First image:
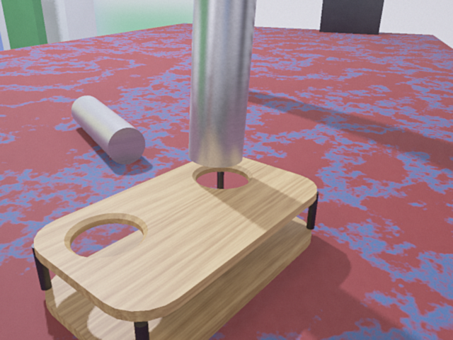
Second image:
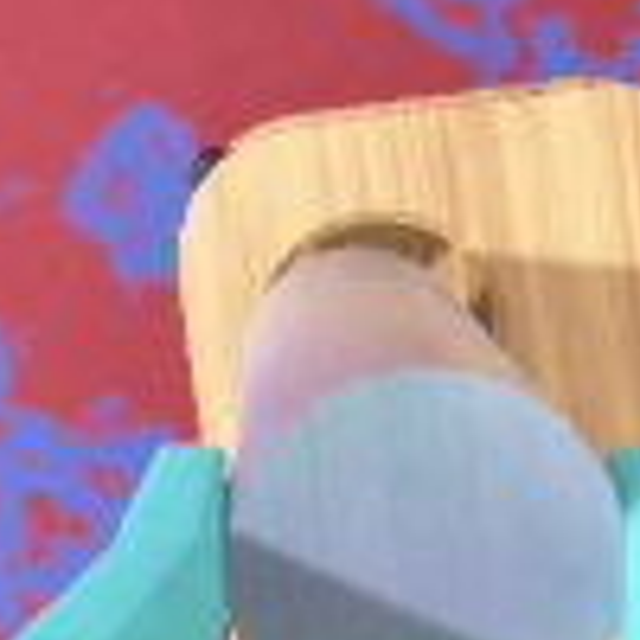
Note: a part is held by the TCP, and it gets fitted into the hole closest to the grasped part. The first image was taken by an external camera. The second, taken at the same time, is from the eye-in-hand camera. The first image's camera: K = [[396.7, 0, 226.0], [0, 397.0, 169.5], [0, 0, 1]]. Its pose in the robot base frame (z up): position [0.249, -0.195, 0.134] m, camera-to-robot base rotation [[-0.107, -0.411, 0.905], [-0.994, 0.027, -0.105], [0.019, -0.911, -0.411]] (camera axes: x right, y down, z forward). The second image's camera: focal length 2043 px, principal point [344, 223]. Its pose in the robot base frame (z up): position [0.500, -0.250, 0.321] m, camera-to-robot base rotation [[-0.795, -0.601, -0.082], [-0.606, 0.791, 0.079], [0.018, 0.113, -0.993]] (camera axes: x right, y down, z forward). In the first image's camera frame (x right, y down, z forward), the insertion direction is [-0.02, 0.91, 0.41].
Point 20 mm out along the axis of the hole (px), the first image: [222, 143]
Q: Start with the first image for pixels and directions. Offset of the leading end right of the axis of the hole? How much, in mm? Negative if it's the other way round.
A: -4.2
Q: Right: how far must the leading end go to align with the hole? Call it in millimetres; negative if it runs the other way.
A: +4.2
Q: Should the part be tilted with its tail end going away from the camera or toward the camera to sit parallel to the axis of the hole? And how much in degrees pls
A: 1 degree toward
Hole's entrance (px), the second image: [383, 334]
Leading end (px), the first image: [215, 156]
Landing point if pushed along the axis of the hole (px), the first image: [215, 174]
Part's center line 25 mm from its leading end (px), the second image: [366, 390]
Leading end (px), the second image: [357, 363]
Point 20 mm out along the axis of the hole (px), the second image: [389, 360]
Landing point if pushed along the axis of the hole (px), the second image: [355, 349]
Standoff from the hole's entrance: 11.2 mm
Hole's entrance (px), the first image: [222, 175]
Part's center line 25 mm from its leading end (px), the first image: [218, 115]
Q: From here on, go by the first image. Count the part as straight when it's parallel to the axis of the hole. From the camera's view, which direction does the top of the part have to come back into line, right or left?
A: Left
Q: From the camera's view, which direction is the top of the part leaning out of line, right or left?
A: Right
